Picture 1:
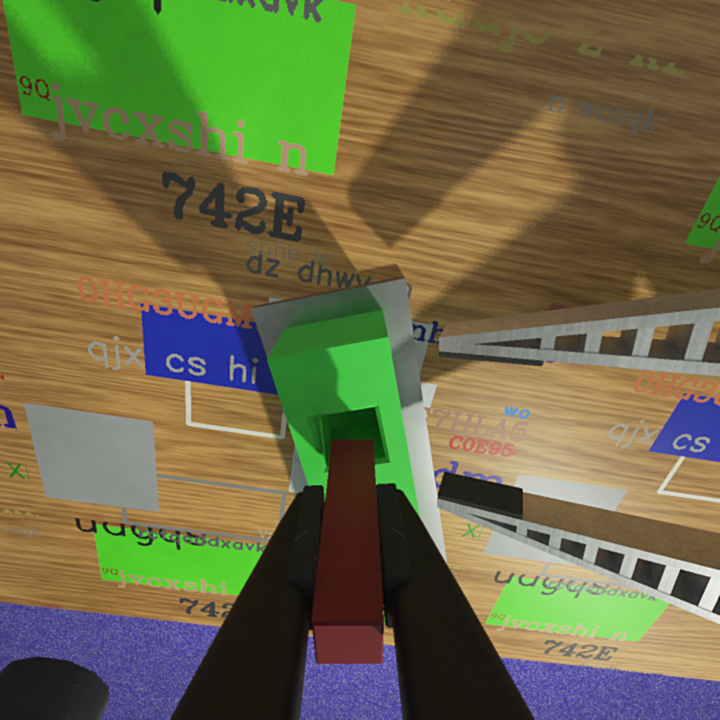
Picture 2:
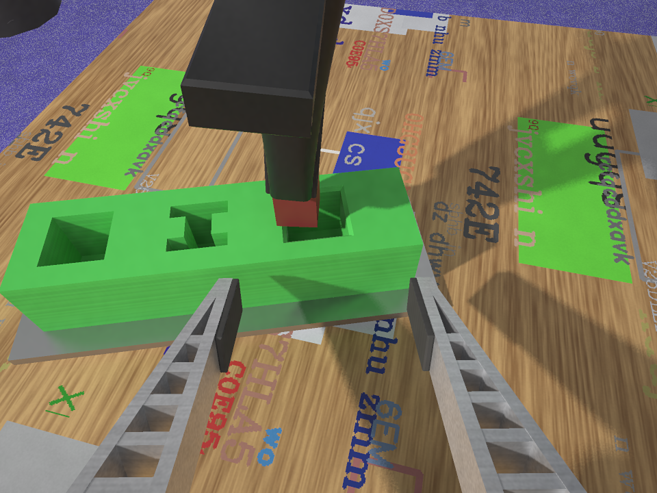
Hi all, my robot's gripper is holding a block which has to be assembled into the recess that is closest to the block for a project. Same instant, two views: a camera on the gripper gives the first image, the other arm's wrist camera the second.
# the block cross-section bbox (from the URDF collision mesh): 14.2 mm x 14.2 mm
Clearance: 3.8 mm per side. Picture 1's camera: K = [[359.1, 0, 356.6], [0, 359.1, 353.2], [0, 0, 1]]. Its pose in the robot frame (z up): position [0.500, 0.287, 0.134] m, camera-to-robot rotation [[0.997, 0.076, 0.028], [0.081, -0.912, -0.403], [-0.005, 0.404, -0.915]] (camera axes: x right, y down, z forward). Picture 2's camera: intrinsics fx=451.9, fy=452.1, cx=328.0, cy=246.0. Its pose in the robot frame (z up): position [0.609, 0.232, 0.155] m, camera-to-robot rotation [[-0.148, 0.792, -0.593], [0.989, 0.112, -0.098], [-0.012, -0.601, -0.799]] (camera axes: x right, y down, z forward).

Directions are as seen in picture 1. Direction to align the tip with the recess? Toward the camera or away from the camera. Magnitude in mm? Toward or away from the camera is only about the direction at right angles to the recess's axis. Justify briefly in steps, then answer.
Picture 1: tip at x=353, y=455, recess at x=349, y=440
Picture 2: tip at x=299, y=212, recess at x=314, y=212
Let g be the gap along the axis, d the offset away from picture 1's camera, and s the offset to the right in picture 1
s ≈ 1.3 mm
In picture 1 it looks 5.0 mm out along the axis: 0.61 g + 0.79 d - 0.01 s = 5.0
In picture 2 it looks -5.6 mm across the axis (right is positive): -0.99 d - 0.16 s = -5.6
Solving: g = 1.2 mm, d = 5.4 mm
Answer: toward, 5.4 mm

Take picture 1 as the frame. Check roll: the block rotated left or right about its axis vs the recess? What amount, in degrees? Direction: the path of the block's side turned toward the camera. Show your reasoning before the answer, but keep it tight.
Across its tip, its midline runs from x=334, y=455 to x=371, y=455
Matched to the recess, that would run from x=334, y=458 to x=371, y=452
So it's rolled about 11° right
Answer: right, 11 deg

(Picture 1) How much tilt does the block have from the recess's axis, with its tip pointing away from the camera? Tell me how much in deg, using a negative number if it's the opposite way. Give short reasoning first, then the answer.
If it were straight, the block would be seen about 40° from end-on
It's seen about 40° from end-on
Its back end leans 40 - 40 = 0°
Answer: 0

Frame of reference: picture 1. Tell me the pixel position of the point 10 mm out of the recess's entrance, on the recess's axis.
x=348, y=459

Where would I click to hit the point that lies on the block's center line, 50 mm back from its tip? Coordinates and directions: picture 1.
x=349, y=604

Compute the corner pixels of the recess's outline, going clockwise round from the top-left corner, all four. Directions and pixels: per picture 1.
x=311, y=419, x=375, y=408, x=385, y=460, x=326, y=469

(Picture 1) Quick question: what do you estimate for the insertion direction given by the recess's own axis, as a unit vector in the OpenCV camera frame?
[0.01, -0.40, 0.91]

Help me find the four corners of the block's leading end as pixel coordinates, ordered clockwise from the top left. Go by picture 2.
x=283, y=198, x=318, y=199, x=315, y=227, x=278, y=225

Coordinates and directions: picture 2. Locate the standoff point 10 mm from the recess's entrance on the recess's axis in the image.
x=313, y=193

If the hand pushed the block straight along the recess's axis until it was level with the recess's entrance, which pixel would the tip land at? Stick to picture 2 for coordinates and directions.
x=299, y=214

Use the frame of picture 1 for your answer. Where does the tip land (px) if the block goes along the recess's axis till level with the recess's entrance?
x=353, y=453
